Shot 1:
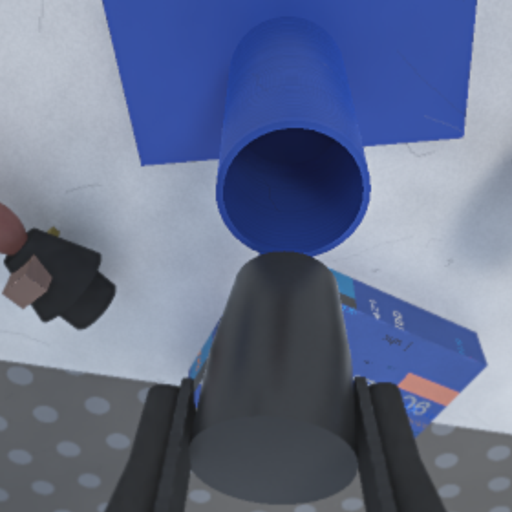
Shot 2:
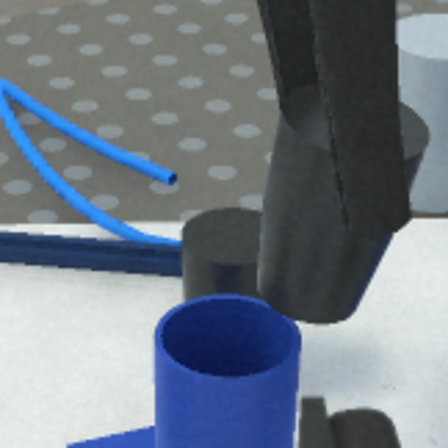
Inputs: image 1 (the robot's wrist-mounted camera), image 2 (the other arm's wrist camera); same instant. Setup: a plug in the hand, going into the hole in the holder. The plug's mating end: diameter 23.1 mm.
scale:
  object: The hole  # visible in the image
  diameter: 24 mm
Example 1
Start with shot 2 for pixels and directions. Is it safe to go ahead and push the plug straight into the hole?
No. Tilt the plug's back end 9 degrees left, pivoting on its tip. Shift the plug 14 mm left and 3 mm towards the camera. Then slide it straight in.

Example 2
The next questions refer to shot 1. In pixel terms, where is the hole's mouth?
x=293, y=195

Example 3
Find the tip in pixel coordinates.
x=286, y=289

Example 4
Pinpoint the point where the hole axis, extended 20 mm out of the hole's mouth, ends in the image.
x=296, y=262

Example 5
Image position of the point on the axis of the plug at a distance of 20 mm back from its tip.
x=278, y=380

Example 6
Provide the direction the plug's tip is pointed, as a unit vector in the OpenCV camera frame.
[0.07, -0.77, 0.64]

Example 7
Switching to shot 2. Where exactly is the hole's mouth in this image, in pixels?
x=227, y=336

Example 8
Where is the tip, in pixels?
x=307, y=292

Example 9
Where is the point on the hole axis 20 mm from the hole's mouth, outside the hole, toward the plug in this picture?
x=230, y=241

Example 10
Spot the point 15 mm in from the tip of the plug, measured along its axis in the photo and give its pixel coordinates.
x=327, y=222

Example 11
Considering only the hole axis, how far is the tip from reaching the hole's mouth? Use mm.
8 mm

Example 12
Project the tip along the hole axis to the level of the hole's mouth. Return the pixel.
x=304, y=329

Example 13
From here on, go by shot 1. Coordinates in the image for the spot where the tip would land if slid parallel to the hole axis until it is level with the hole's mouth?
x=285, y=263

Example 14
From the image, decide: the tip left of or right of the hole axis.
left

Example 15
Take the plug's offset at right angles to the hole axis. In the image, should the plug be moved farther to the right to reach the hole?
Yes
